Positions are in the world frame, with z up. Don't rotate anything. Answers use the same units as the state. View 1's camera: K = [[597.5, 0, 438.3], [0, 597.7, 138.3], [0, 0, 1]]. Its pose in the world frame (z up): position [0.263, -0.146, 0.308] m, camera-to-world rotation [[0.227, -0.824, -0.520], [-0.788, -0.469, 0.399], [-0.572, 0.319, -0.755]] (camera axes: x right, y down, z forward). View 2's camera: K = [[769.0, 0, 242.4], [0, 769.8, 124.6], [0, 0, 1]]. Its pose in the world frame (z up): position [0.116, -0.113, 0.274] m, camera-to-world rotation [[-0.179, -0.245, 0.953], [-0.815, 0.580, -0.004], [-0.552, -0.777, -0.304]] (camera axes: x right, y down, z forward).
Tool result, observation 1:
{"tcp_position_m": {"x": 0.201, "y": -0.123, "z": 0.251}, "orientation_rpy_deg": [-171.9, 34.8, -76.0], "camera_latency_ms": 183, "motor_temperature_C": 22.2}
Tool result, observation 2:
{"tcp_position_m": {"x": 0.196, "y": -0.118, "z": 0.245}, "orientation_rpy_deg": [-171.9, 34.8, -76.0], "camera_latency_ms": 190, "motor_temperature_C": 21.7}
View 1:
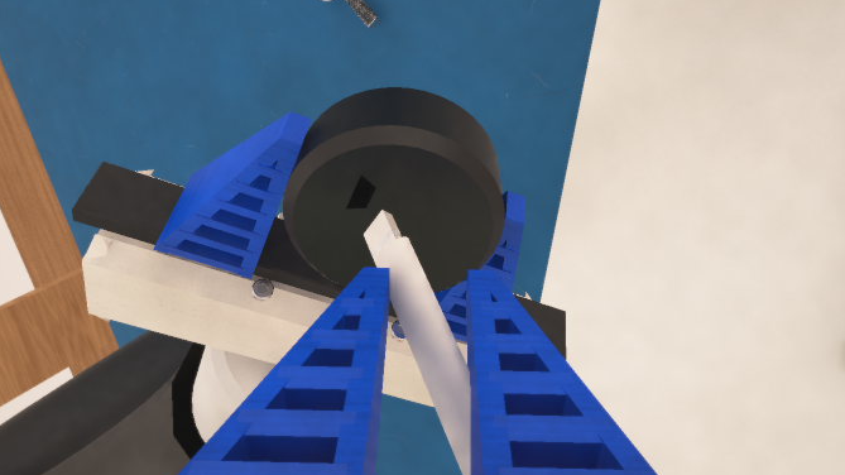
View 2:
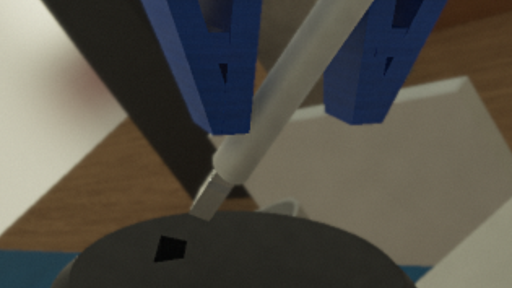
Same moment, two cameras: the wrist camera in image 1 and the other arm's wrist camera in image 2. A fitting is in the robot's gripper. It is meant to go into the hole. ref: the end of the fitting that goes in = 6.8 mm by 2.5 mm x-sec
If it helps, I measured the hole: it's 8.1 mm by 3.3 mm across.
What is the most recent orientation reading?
[-171.9, 34.8, -76.0]
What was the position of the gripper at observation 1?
{"x": 0.201, "y": -0.123, "z": 0.251}
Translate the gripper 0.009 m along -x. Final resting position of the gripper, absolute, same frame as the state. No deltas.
{"x": 0.187, "y": -0.118, "z": 0.245}
